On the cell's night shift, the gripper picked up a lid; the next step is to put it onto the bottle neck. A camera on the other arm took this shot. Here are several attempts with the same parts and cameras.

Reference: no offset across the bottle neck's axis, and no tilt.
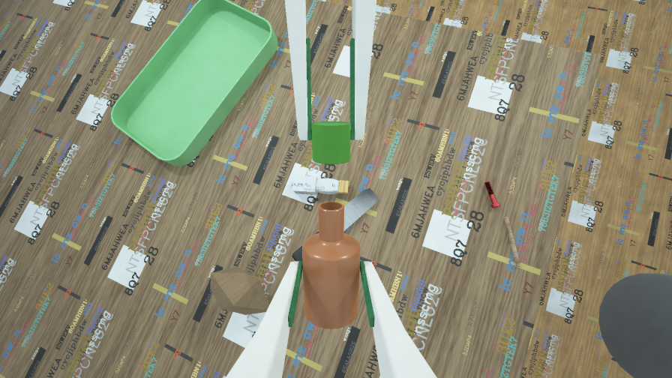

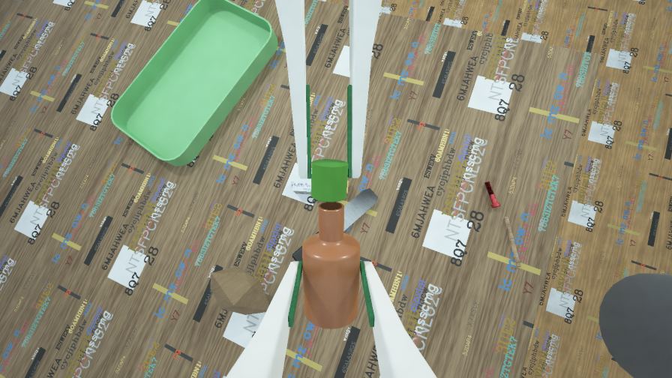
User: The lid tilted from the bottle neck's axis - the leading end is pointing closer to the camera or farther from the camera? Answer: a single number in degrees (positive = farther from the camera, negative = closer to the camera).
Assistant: -1
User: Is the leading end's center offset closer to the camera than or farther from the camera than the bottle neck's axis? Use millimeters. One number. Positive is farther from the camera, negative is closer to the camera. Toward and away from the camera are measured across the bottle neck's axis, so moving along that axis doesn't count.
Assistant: 2.6
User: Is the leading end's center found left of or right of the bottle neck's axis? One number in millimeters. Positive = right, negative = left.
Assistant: -1.1
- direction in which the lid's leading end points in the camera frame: [-0.04, 0.96, 0.29]
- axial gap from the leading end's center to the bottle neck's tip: 3.4 mm

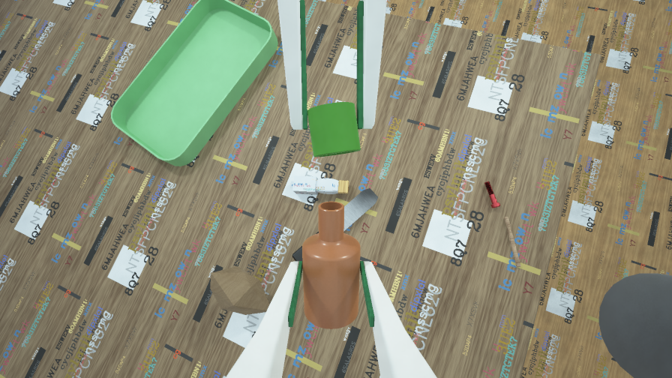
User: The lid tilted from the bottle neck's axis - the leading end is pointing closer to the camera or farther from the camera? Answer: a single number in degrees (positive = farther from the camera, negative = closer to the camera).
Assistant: -14
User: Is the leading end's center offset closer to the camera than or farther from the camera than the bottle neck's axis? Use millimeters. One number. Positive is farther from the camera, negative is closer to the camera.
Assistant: -23.5
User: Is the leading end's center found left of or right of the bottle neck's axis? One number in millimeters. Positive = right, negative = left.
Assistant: 2.1
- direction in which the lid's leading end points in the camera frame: [0.14, 0.99, 0.06]
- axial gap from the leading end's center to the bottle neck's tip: 27.1 mm

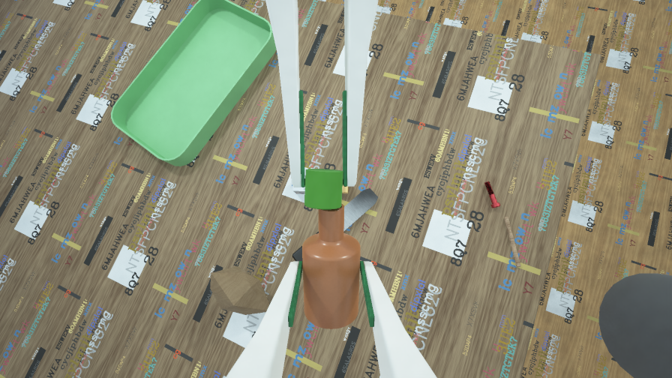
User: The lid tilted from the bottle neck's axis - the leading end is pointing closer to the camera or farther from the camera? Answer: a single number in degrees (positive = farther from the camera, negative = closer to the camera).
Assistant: -10
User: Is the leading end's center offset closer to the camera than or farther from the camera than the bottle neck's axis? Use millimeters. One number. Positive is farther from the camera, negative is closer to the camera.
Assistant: -3.6
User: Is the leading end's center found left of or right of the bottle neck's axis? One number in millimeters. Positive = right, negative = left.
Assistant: -3.5
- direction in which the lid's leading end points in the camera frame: [-0.05, 0.99, 0.13]
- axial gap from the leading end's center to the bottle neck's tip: 1.5 mm

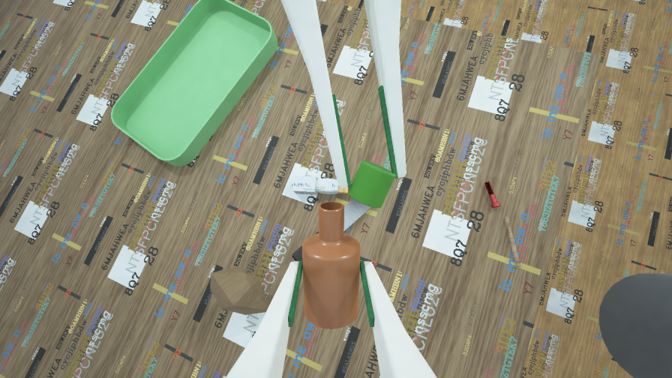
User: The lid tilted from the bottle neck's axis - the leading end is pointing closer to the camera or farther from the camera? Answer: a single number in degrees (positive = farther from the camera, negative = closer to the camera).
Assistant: -3
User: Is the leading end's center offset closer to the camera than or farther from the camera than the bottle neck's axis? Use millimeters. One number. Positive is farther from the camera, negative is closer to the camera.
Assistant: 0.9
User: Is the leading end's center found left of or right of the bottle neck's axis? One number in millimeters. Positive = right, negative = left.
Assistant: 14.0
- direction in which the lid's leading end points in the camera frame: [-0.36, 0.90, 0.26]
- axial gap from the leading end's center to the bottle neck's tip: 2.8 mm

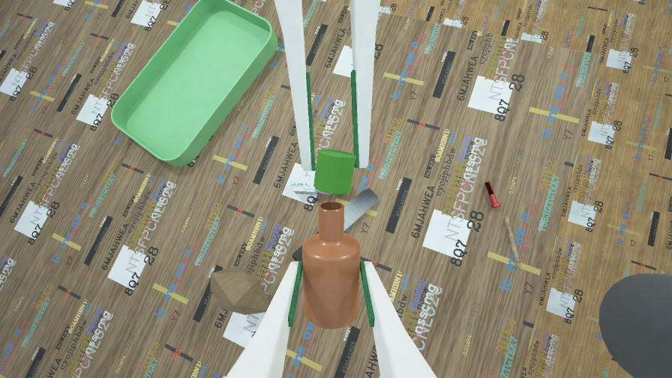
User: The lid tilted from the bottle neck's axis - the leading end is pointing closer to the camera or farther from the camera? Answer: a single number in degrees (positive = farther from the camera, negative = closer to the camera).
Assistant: -1
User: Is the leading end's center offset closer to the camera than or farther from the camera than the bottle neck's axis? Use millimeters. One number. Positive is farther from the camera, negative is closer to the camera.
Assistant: -1.7
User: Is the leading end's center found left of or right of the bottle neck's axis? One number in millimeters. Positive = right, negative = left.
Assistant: 0.3
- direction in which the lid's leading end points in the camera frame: [-0.14, 0.95, 0.29]
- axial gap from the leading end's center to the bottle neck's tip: 8.4 mm

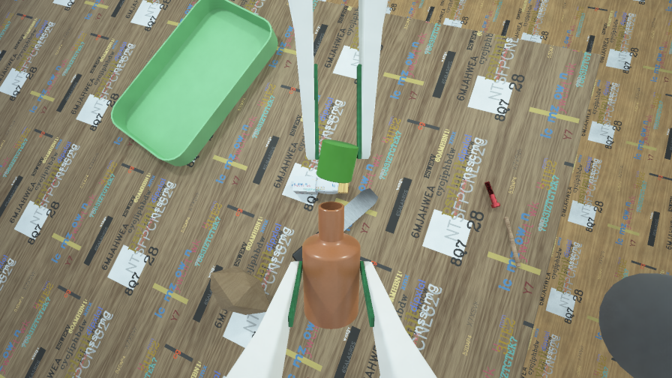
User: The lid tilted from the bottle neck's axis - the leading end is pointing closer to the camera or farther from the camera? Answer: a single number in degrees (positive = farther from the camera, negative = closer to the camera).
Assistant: -2
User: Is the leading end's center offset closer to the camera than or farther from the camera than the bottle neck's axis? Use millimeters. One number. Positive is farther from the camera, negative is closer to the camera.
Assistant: 3.7
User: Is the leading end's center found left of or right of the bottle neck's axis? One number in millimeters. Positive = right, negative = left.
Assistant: 1.0
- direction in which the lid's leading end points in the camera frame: [-0.19, 0.94, 0.28]
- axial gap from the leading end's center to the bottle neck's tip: 11.3 mm

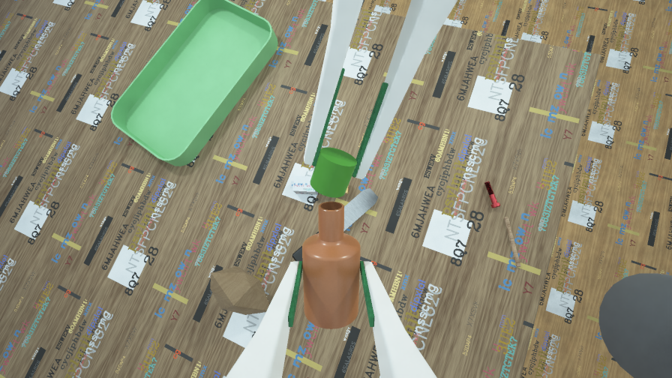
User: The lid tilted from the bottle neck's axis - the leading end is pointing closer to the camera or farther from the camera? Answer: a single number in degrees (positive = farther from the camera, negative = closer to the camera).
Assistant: 11
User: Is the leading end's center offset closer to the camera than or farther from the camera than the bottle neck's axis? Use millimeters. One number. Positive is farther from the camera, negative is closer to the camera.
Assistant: -0.4
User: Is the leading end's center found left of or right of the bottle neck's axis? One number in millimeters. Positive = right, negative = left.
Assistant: -1.5
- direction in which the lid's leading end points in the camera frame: [-0.31, 0.83, 0.47]
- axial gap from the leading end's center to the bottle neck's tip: 8.3 mm
